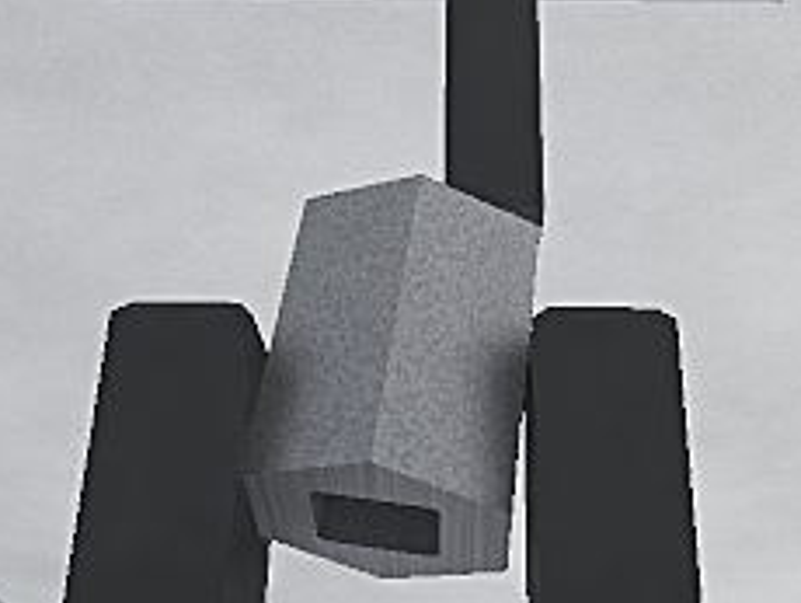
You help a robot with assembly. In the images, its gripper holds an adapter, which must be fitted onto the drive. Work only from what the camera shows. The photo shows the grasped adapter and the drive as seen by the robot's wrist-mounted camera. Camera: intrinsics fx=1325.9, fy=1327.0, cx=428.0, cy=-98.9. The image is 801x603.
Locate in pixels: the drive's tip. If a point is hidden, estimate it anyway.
(492, 226)
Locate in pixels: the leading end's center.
(423, 246)
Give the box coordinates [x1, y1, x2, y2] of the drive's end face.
[442, 205, 545, 245]
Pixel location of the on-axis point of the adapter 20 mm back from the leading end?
(386, 470)
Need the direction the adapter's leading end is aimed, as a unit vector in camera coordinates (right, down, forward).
[0.14, -0.70, 0.70]
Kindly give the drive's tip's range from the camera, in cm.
13.1 cm
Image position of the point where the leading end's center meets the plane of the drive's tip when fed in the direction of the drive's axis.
(424, 194)
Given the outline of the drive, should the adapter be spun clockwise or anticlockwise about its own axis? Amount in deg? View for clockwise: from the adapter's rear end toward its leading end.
Clockwise, 1 degree
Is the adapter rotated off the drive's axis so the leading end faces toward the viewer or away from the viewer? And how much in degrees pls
Away, 10 degrees
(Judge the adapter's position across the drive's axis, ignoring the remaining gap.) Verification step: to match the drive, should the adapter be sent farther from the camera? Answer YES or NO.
YES
